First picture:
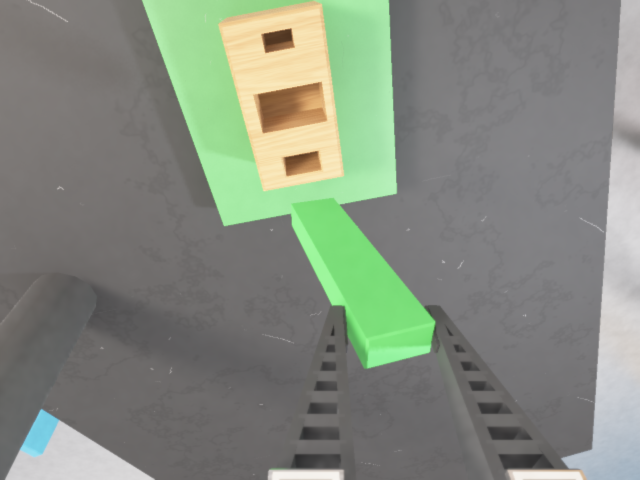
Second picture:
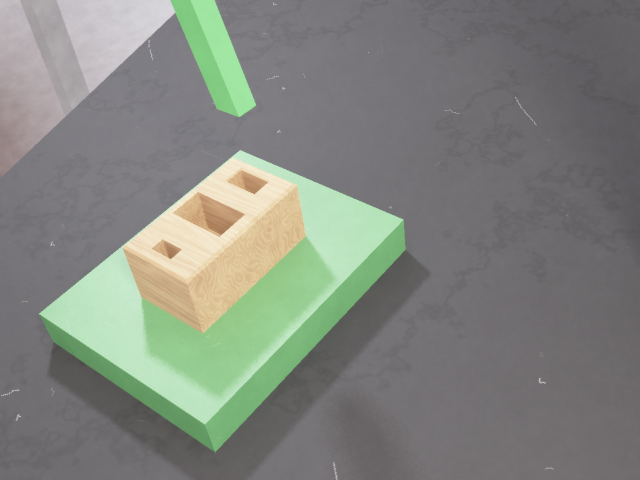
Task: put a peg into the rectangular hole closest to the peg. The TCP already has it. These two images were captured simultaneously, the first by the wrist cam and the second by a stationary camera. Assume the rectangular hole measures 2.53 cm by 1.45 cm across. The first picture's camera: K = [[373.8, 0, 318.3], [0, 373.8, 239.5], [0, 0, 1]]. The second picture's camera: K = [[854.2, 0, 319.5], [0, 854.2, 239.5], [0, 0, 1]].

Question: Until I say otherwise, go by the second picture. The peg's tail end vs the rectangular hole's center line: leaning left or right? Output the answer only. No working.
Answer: left

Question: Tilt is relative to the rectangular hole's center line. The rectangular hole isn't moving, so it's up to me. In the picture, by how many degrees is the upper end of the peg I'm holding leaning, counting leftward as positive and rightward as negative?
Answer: 9°

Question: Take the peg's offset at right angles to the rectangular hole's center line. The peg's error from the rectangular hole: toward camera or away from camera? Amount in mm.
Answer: Away from camera, 4.7 mm.

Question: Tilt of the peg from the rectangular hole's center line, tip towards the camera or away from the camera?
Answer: towards

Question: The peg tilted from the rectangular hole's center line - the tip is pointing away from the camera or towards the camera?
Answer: towards

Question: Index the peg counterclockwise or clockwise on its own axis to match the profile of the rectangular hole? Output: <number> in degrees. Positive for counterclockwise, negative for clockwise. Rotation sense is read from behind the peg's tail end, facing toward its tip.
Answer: +9

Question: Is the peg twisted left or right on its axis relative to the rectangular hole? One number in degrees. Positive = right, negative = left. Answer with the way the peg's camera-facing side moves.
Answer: -9

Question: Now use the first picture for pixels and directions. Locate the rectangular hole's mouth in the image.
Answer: x=302, y=164

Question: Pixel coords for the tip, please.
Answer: x=312, y=211

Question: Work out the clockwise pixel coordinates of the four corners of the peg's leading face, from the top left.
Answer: x=292, y=203, x=331, y=198, x=331, y=218, x=293, y=223

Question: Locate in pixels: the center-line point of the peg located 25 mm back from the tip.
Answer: x=325, y=231

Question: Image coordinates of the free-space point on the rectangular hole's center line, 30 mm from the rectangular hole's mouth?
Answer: x=305, y=183

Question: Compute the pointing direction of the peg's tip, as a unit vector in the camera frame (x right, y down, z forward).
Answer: [-0.29, -0.48, 0.83]

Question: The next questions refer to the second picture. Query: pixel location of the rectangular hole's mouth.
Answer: x=247, y=180

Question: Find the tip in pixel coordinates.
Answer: x=236, y=108

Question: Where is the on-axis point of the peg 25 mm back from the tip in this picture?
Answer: x=222, y=73

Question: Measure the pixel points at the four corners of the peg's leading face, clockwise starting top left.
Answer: x=218, y=109, x=233, y=99, x=254, y=106, x=239, y=117

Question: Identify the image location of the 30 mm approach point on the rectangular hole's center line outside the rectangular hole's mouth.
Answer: x=239, y=145

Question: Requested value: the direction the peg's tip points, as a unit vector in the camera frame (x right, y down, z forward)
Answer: [0.29, 0.75, 0.59]

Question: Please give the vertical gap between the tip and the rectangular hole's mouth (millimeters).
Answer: 55.5

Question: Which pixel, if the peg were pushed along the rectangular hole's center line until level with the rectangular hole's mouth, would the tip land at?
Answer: x=251, y=175

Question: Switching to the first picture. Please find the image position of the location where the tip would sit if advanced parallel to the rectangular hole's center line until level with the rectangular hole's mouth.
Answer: x=305, y=171
